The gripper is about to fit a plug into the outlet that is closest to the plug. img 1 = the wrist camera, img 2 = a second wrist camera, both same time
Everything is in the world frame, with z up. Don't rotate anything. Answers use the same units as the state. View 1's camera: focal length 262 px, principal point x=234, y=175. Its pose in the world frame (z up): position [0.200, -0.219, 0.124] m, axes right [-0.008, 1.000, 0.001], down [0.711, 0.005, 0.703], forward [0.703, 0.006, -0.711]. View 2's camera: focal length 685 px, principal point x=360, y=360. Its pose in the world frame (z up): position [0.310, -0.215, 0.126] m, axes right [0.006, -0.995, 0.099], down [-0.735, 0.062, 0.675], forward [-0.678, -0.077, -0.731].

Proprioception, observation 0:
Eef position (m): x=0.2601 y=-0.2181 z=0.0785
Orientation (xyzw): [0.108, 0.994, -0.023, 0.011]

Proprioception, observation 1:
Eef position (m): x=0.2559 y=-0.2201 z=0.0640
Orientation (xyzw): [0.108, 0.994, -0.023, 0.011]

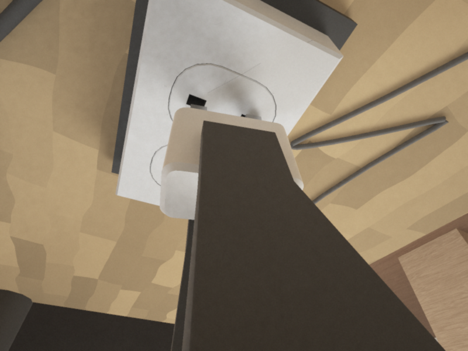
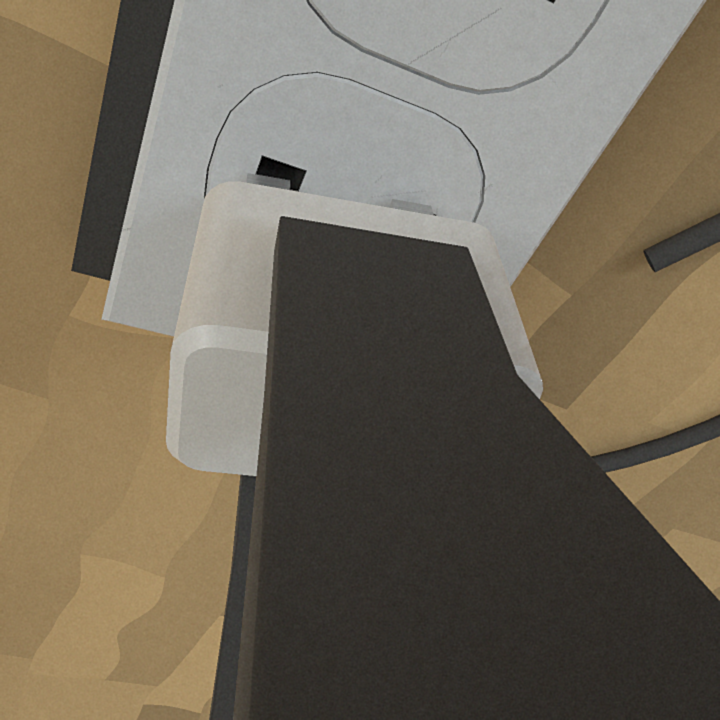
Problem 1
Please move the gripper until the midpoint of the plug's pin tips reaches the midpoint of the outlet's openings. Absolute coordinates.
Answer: x=0.2554 y=-0.2215 z=0.0632
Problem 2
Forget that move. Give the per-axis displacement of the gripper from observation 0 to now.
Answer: x=-0.0042 y=-0.0020 z=-0.0145
